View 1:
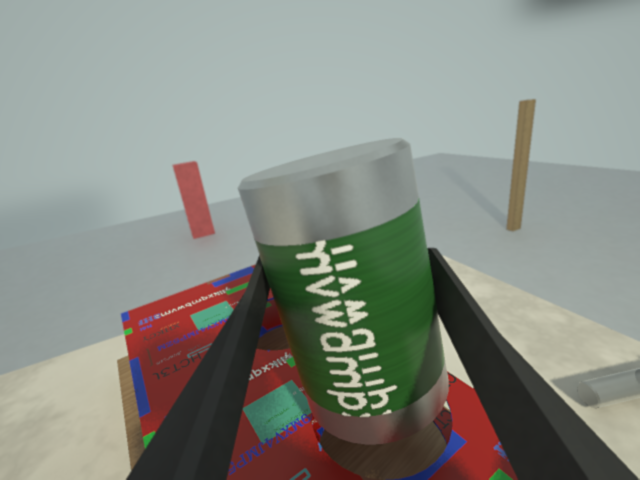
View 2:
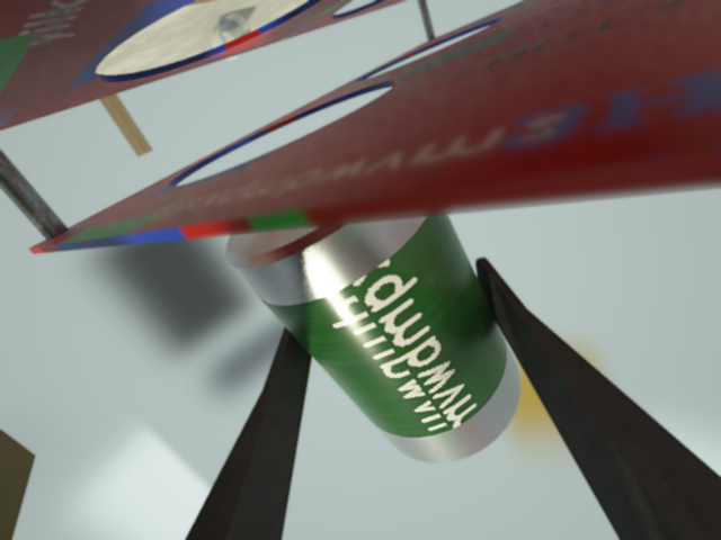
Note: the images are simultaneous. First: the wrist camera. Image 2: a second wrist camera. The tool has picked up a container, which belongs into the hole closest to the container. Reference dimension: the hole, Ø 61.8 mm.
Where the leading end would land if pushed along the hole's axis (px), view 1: [377, 409]

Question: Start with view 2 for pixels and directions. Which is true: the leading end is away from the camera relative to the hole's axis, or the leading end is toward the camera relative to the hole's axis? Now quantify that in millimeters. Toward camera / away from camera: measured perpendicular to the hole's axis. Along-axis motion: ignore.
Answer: 1.0 mm toward

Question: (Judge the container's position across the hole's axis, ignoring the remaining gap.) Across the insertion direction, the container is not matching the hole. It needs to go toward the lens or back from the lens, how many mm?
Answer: Back from the lens, 1.0 mm.
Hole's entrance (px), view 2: [285, 136]
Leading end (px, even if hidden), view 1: [376, 385]
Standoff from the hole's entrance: 14.8 mm

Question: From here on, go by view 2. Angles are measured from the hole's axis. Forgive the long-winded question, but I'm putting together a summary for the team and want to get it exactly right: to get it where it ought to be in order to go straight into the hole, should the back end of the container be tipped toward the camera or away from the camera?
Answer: Toward

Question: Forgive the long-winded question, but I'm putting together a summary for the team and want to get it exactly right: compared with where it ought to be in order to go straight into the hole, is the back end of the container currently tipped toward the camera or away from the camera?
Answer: Away

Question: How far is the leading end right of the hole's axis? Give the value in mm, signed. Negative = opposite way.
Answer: +0.5

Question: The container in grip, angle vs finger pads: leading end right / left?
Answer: Left
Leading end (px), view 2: [311, 188]
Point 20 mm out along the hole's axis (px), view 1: [376, 374]
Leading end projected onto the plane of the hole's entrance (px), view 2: [287, 135]
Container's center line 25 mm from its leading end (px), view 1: [364, 336]
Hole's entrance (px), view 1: [379, 408]
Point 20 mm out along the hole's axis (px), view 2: [317, 205]

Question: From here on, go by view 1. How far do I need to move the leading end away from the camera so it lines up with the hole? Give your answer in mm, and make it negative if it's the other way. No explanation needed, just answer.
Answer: +0.9

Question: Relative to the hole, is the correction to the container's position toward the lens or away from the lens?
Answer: Away from the lens

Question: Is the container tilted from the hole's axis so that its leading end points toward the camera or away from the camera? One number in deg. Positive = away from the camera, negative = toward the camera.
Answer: -3
